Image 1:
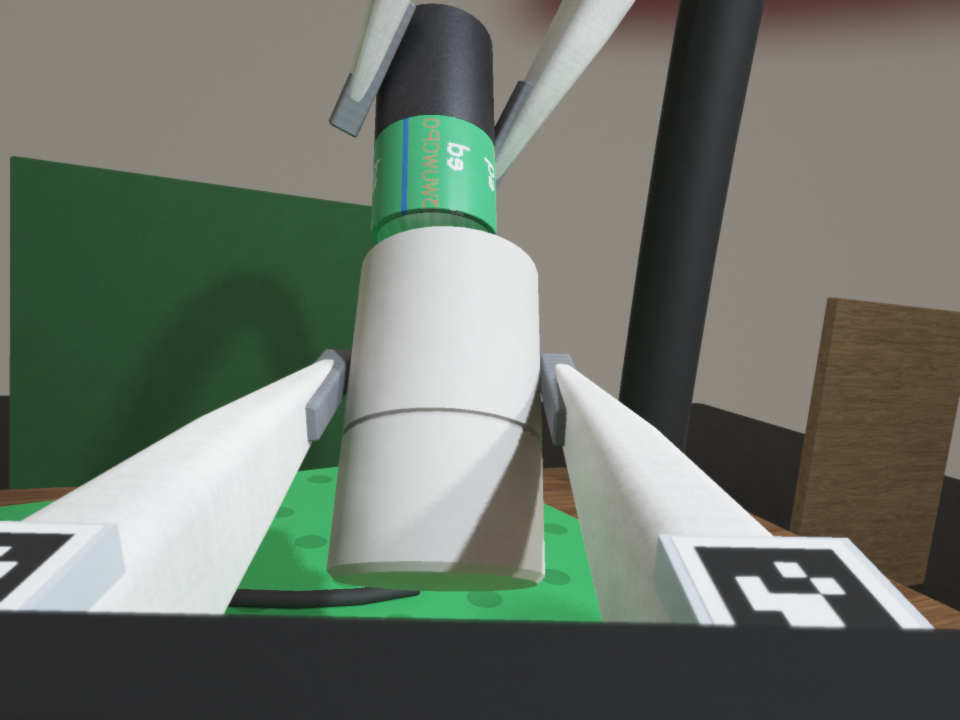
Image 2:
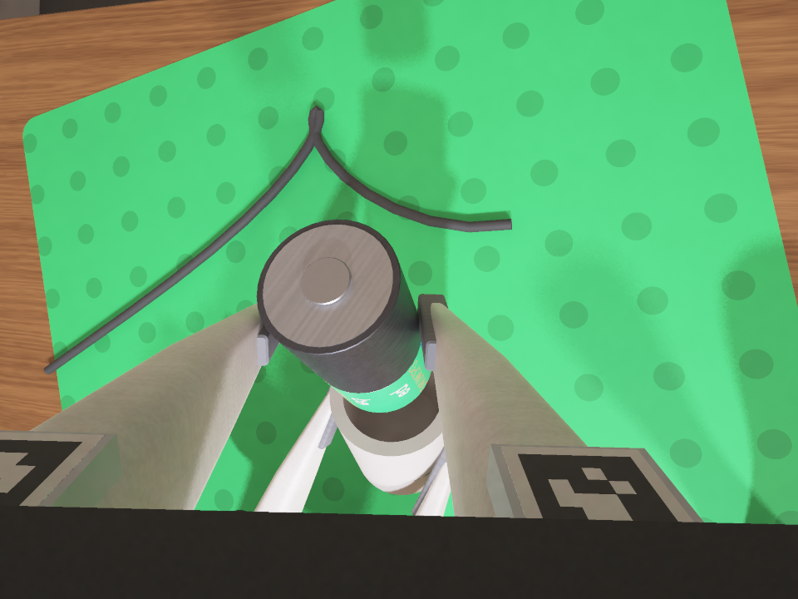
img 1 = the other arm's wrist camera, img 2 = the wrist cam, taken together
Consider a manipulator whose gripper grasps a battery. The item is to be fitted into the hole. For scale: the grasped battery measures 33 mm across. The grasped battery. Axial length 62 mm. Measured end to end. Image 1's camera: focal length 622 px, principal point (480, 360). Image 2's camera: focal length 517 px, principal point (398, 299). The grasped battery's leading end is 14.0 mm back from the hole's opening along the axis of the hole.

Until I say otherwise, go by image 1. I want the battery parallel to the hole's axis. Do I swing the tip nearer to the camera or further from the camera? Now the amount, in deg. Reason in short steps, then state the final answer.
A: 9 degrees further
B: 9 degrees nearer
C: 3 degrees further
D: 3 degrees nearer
Tip at (434, 240)
50 mm back along its center line: (435, 81)
If it were straight, that would be at (442, 101)
The difference has a component of 21.6 px nearer to the camera
At about 2.78 px/mm, that's 21.6 / 2.78 = 7.8 mm
Its back end leans asin(7.8 / 50) = 9° that way, so its tip points further from the camera
Final answer: B
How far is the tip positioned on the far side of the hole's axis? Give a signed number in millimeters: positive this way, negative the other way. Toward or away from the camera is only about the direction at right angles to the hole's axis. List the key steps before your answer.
Image 1: tip at (434, 240), hole at (450, 280)
Image 2: tip at (382, 362), hole at (392, 391)
Let g be the gap along the axis, d the offset away from image 1's camera, and s the offset to the right in image 1
s ≈ -4.6 mm
In image 1 it looks 10.1 mm out along the axis: 0.85 g - 0.53 d - 0.01 s = 10.1
In image 2 it looks 10.0 mm out along the axis: 0.35 g + 0.71 d - 0.61 s = 10.0
Solving: g = 13.9 mm, d = 3.3 mm
Final answer: 3.3
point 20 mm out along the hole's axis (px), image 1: (453, 215)
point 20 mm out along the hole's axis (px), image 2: (388, 369)
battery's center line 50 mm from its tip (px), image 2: (340, 302)
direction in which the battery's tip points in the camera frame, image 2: [0.17, 0.40, 0.90]
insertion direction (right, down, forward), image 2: [0.06, 0.50, 0.86]
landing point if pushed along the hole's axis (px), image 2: (385, 378)
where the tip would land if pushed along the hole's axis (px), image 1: (431, 285)
